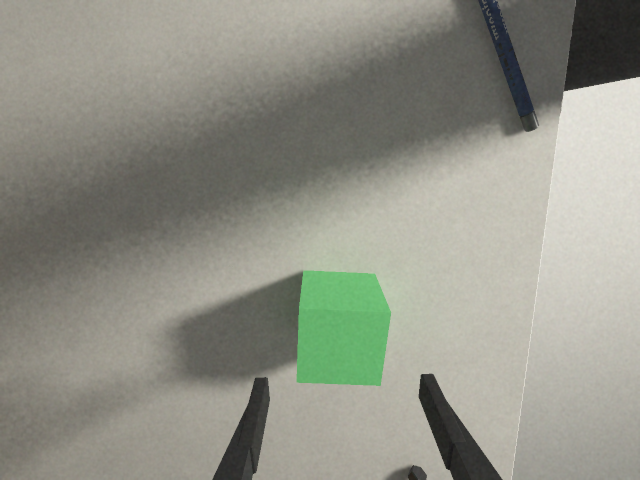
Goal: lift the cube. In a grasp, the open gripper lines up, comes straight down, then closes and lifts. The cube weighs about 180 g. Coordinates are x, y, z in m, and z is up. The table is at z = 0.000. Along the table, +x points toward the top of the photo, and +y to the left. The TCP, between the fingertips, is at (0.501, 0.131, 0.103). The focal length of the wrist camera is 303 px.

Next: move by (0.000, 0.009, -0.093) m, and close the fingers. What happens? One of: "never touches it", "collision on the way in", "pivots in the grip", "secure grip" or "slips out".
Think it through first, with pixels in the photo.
Open fingertips: (275, 298) and (371, 296)
Their height above the table: 0.010 m
Way in: a finger hits the cube at (384, 323).
Answer: collision on the way in
